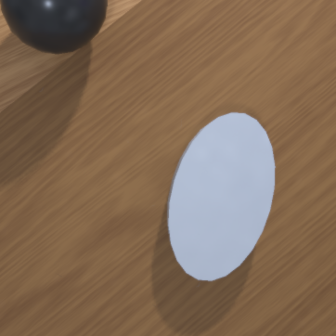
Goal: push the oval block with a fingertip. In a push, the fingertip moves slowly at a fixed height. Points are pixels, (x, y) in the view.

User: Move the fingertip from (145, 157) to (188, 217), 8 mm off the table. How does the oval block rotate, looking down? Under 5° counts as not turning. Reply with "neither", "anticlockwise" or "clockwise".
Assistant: anticlockwise
